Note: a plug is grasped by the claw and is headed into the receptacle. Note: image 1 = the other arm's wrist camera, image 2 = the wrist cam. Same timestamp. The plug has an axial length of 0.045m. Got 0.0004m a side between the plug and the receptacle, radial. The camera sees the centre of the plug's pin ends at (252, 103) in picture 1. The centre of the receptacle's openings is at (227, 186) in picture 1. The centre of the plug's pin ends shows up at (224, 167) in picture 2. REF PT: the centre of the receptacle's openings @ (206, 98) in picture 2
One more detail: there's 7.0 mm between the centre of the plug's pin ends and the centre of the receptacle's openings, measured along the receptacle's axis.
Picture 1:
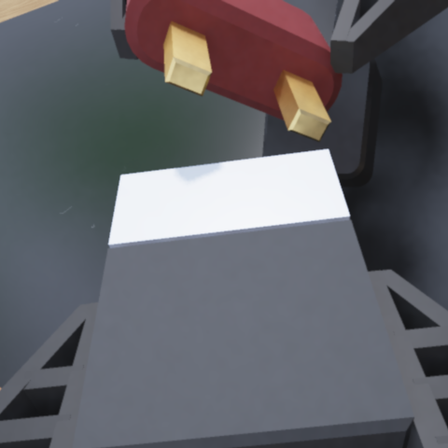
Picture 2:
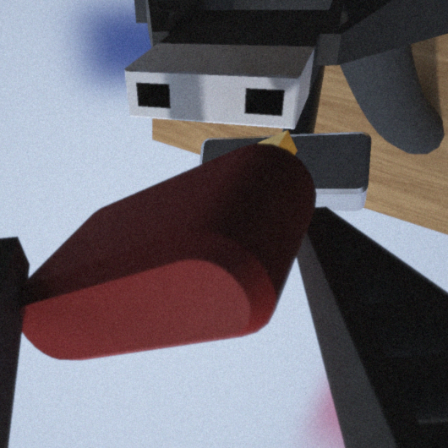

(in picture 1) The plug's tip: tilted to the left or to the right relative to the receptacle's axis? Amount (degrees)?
Right, 3 deg
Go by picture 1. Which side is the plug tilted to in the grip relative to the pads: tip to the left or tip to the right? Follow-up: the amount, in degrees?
Right, 26 deg
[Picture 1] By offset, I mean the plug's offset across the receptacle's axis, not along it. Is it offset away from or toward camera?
Toward
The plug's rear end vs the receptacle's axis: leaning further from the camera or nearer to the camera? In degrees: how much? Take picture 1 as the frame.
0 deg
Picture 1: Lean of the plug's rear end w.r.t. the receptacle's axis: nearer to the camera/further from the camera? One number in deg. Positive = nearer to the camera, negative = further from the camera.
0
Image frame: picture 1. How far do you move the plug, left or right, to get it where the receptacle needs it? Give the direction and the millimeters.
6 mm left
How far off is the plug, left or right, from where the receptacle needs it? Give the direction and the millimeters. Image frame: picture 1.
6 mm right
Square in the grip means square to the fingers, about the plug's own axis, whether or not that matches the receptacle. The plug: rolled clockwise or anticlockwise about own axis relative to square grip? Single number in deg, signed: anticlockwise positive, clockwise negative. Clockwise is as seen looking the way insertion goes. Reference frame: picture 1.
+28
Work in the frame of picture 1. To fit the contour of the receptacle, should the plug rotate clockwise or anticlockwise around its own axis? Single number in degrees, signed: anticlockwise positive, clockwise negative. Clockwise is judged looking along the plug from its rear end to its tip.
-30
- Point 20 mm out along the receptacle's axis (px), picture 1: (223, 130)
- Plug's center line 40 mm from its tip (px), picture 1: (228, 22)
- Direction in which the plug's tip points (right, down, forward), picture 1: [0.10, 0.73, -0.68]
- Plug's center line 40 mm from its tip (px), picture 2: (130, 296)
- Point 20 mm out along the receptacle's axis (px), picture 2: (171, 141)
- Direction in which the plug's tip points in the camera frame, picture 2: [0.42, -0.60, 0.68]
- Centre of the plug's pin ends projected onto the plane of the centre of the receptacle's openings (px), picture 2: (233, 152)
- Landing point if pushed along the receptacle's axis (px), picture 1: (255, 124)
